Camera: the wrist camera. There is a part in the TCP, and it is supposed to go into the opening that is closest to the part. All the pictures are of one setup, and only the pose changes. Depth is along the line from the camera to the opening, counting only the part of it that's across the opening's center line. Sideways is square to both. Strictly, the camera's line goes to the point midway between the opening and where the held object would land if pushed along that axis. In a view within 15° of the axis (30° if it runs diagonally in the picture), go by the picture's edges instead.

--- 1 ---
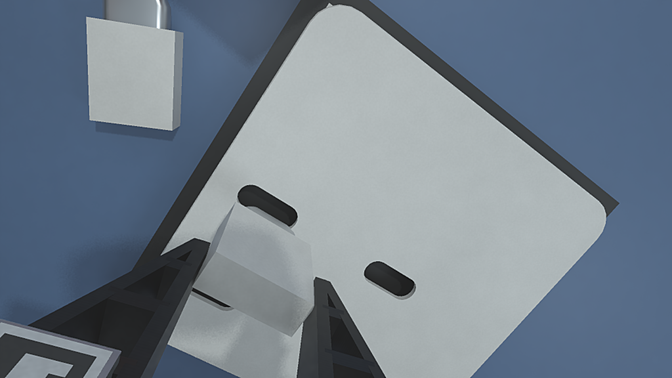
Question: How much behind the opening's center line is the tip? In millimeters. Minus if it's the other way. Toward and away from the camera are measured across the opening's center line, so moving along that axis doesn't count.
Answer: 0.5

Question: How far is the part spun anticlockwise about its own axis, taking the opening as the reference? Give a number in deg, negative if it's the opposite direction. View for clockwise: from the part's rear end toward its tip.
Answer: 0

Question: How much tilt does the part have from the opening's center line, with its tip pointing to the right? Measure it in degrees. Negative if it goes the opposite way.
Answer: 0

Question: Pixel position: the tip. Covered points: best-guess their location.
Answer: (267, 223)

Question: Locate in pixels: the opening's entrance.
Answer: (267, 208)

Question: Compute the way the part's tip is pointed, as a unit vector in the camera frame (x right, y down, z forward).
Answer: [-0.10, -0.31, 0.95]

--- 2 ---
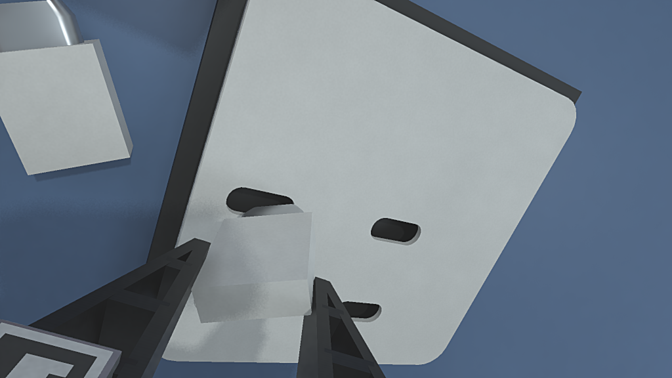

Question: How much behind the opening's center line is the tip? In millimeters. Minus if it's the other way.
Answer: 1.7

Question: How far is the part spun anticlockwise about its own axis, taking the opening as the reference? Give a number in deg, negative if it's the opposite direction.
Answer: 27

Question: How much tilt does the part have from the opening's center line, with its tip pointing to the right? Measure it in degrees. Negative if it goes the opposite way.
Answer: 17

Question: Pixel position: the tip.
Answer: (274, 213)

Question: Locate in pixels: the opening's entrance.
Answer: (261, 205)

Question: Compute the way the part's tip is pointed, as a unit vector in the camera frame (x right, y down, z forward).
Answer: [-0.02, -0.42, 0.91]

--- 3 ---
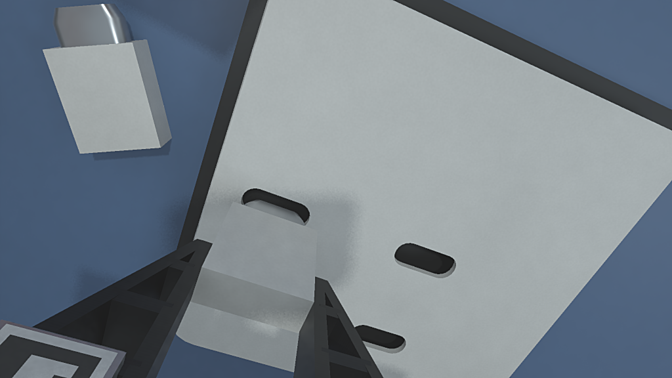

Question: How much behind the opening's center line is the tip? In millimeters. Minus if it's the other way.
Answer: 0.0

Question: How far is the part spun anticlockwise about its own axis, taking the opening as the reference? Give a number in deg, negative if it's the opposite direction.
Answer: 0

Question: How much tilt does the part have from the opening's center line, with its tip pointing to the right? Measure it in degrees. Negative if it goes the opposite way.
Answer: 0

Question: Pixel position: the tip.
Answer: (274, 213)

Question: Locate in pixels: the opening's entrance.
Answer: (275, 209)

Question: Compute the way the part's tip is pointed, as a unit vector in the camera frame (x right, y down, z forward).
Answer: [-0.02, -0.42, 0.91]

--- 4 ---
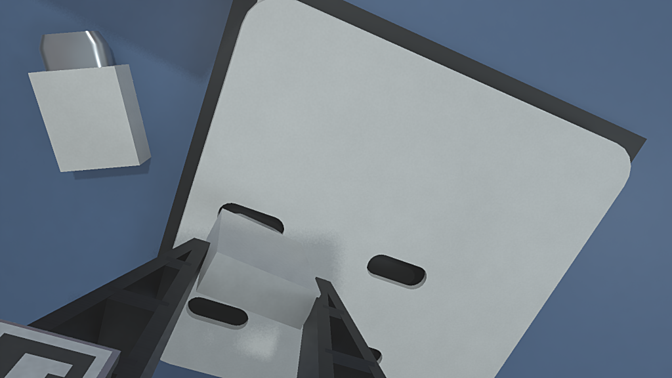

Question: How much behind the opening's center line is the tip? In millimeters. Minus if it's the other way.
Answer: -1.8

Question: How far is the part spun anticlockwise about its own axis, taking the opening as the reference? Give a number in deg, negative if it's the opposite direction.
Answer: -8

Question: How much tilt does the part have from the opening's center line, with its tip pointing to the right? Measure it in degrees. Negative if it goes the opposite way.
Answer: -8

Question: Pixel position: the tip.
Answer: (254, 228)

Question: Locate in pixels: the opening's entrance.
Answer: (251, 223)

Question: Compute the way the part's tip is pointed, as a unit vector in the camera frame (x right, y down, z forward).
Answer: [-0.23, -0.25, 0.94]

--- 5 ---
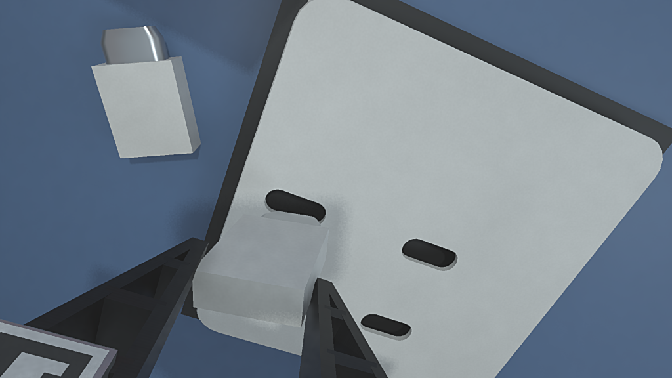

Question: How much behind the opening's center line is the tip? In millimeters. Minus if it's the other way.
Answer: -3.9

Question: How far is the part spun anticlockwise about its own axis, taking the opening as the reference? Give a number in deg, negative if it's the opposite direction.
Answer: 17

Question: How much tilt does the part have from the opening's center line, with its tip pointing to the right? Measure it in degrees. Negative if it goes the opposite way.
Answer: 11

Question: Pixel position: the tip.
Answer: (293, 221)

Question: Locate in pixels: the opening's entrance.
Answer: (295, 208)

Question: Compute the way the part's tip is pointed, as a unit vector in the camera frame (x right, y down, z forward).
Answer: [0.16, -0.34, 0.93]

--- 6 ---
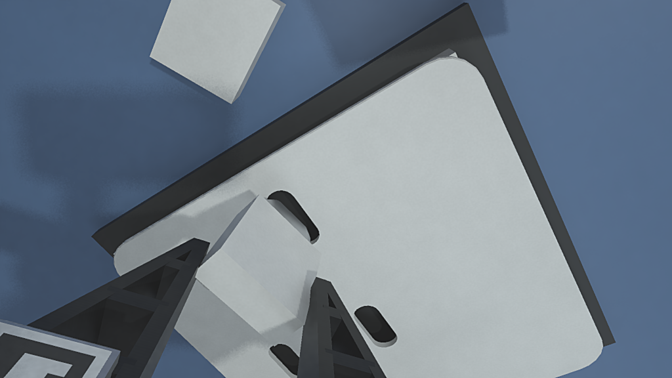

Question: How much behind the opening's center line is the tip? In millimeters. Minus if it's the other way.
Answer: -0.8

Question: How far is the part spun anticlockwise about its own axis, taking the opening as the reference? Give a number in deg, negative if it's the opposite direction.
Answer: 12

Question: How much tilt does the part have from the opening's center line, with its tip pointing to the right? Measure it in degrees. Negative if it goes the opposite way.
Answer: 5

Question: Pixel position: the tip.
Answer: (286, 219)

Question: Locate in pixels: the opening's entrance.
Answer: (293, 219)

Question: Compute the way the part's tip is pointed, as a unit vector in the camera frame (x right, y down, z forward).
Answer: [0.09, -0.36, 0.93]

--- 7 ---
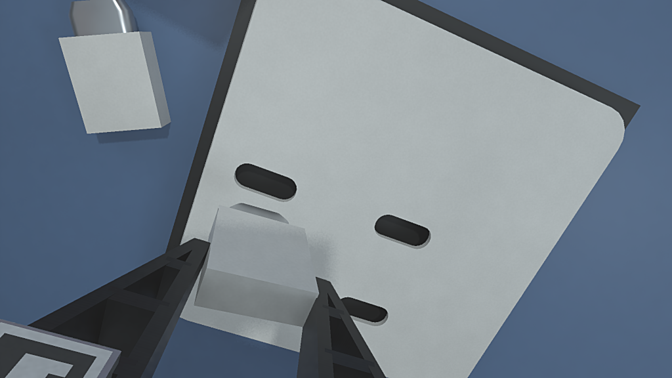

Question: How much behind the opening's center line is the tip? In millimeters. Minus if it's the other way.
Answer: 4.3

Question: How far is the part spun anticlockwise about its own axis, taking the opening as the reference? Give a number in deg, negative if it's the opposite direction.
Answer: 0

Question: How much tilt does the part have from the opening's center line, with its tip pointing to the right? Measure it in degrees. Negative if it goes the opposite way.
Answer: -8

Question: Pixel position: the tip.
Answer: (257, 215)

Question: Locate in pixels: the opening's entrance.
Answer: (265, 183)

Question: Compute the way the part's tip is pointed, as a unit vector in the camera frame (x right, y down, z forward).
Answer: [-0.18, -0.39, 0.90]

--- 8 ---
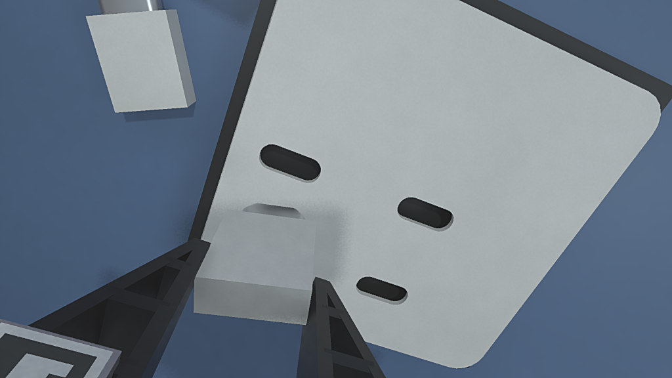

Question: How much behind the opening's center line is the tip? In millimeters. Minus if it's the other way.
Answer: 9.1

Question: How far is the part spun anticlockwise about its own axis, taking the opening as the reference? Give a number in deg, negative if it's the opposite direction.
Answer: 13

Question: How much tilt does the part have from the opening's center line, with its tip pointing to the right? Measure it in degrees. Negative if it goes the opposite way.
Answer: 0

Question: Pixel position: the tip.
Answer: (274, 213)

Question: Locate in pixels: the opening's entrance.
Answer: (290, 164)

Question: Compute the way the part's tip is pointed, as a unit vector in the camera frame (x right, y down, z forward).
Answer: [-0.02, -0.42, 0.91]
